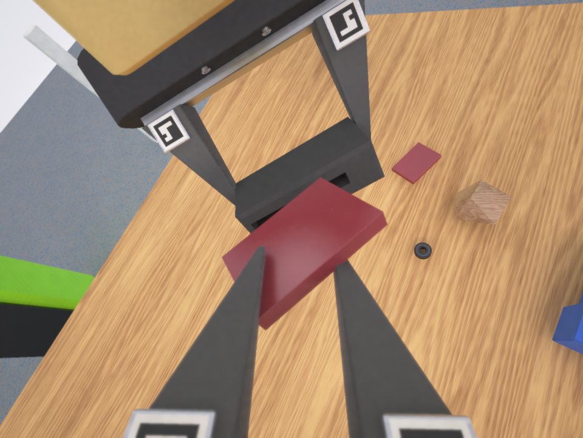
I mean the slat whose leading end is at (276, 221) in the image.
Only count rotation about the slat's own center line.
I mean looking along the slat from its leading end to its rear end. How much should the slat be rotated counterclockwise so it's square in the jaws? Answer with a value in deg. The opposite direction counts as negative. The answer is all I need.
29
